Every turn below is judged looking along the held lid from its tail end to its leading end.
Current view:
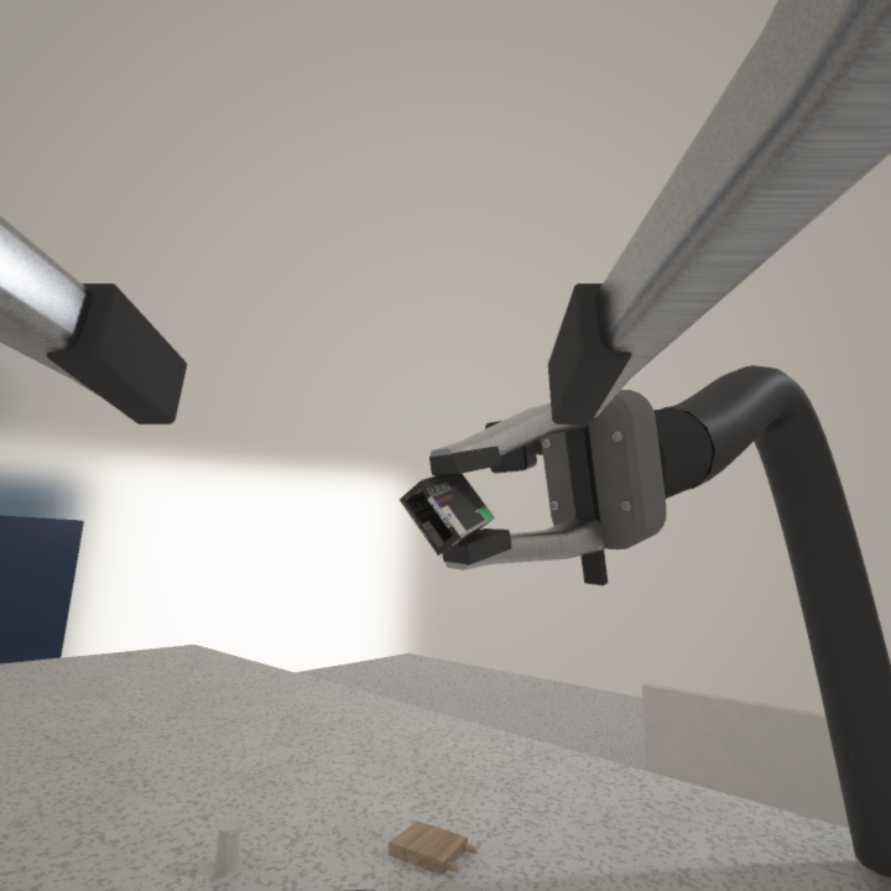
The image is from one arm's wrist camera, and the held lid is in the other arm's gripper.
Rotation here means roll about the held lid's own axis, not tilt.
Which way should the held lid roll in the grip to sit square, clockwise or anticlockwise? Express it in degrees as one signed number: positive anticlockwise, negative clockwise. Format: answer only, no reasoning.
31.5
